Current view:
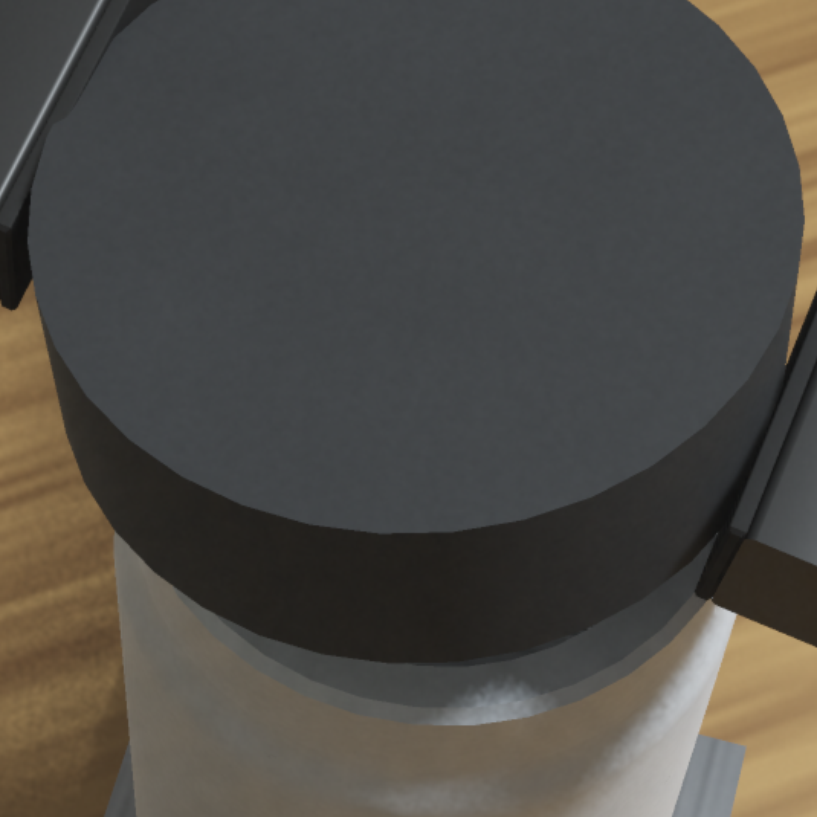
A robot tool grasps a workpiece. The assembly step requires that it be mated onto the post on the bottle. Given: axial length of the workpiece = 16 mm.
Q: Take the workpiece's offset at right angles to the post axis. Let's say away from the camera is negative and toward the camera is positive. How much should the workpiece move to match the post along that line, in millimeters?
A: -1.0 mm
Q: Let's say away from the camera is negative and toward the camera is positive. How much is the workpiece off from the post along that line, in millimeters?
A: +1.0 mm
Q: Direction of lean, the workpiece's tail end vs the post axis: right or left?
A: left
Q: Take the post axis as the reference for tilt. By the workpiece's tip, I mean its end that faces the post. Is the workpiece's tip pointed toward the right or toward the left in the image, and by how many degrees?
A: Toward the right, 5°
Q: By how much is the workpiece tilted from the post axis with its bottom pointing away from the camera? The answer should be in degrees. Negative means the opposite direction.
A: -4
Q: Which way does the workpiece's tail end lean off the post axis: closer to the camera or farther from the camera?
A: farther
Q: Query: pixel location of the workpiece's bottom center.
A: (418, 350)
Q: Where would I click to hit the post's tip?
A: (439, 434)
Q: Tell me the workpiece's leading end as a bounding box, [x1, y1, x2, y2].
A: [60, 72, 783, 663]
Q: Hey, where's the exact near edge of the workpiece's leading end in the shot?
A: (383, 664)
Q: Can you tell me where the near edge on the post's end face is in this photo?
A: (412, 706)
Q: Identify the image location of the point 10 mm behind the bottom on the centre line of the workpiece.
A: (414, 259)
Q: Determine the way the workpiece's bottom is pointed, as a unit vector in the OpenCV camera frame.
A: [0.07, 0.53, 0.84]
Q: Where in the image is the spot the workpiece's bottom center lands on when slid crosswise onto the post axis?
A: (450, 340)
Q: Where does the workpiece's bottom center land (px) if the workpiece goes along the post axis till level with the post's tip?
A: (409, 444)
